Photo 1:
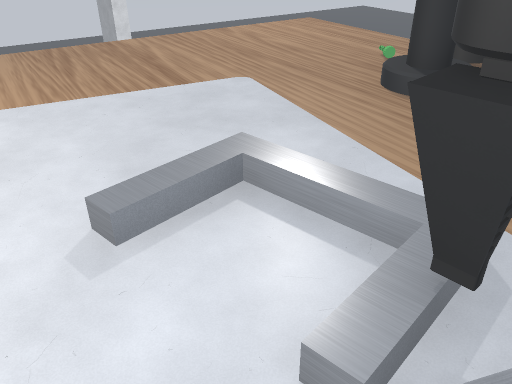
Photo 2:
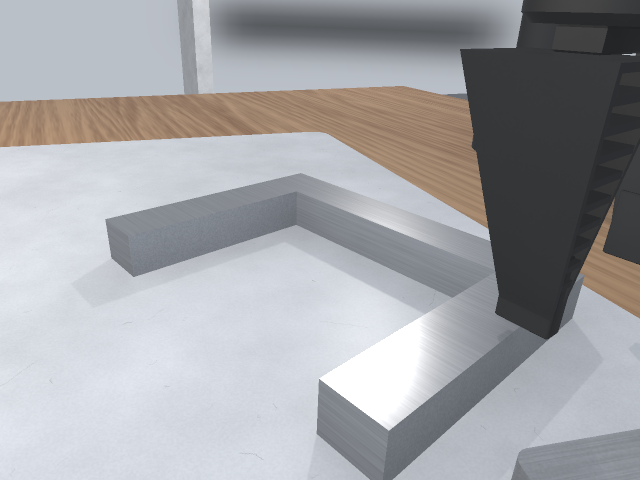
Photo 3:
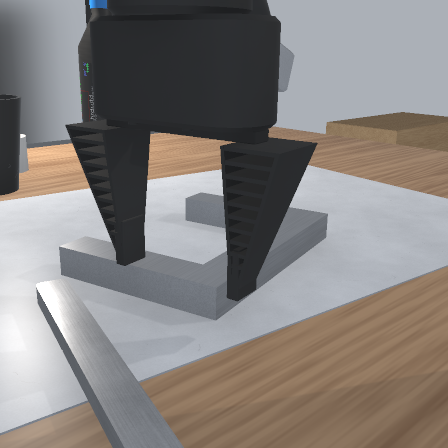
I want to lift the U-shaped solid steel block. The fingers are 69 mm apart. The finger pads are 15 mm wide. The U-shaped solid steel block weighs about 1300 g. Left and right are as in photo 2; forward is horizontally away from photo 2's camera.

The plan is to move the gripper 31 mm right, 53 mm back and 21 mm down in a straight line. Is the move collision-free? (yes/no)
no
